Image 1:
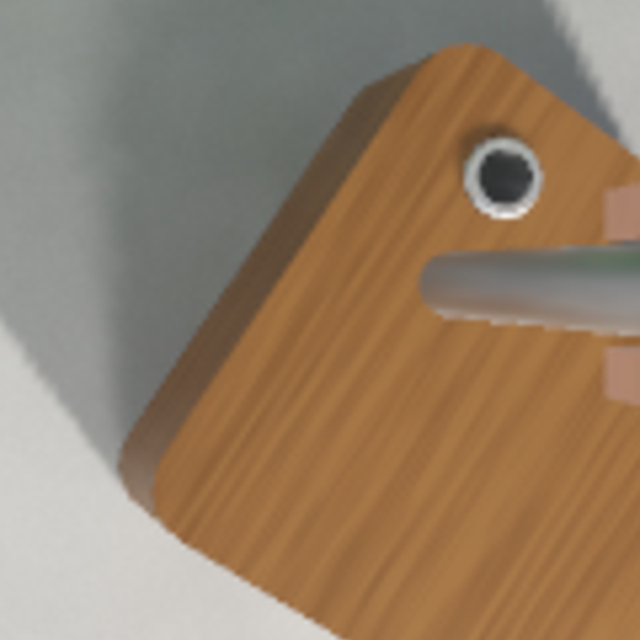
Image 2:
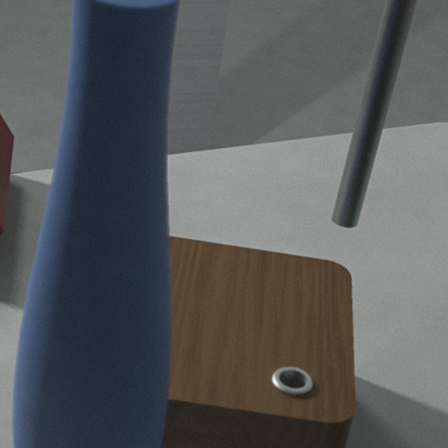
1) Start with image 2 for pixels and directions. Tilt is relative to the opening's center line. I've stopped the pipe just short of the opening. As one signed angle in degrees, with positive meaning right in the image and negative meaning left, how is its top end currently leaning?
1.7°

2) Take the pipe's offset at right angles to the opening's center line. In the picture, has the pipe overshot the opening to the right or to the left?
It has overshot to the right.

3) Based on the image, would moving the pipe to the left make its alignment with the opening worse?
No

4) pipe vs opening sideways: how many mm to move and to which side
3.9 mm, left

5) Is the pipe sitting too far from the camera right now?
Yes

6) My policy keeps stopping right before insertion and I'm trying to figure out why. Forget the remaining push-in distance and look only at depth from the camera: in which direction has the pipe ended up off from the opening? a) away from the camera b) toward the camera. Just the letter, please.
a

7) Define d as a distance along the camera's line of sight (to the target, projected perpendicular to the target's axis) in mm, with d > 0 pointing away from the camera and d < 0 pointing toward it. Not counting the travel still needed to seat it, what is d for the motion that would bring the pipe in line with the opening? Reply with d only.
-20.4

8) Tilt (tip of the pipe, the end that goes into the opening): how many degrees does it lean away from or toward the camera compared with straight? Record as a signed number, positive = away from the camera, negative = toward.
-2.8°

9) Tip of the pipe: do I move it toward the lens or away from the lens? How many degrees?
Away from the lens, 2.8°

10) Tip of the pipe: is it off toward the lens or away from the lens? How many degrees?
Toward the lens, 2.8°
